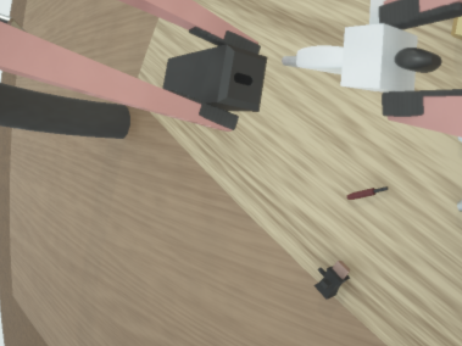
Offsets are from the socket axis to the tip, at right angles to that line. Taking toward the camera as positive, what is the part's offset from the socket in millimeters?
-1 mm
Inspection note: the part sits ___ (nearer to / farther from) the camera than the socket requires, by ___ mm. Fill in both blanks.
Farther from, 1 mm
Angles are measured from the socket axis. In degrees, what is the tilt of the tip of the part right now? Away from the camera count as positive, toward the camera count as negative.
-1.6°
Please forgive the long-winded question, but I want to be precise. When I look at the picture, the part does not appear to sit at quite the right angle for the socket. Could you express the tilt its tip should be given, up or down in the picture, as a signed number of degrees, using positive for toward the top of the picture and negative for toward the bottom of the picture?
-3.9°
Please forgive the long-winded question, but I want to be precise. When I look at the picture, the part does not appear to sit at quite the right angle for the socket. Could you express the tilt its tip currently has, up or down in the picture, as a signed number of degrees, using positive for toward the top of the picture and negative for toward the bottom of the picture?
+3.9°
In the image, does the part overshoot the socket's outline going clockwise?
No.
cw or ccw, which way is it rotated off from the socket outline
ccw
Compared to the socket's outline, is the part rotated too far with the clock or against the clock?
against
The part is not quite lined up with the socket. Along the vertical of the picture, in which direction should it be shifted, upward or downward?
Downward
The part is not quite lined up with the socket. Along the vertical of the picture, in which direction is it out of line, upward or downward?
Upward
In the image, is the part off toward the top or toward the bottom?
Top
